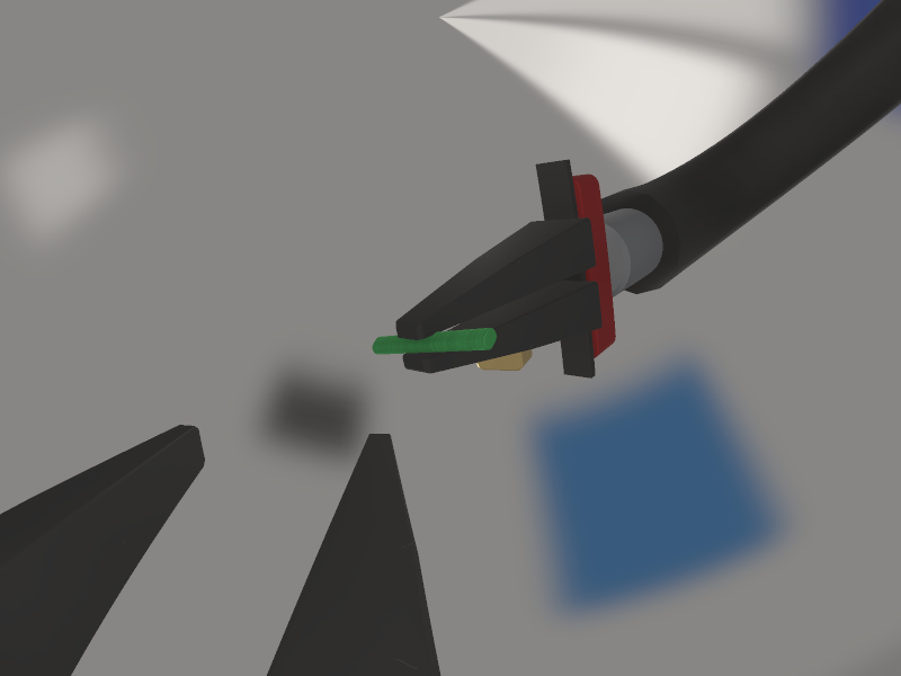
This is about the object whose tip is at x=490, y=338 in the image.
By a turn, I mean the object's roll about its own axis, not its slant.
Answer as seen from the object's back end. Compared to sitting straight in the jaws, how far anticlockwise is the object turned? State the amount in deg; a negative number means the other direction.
-28.2
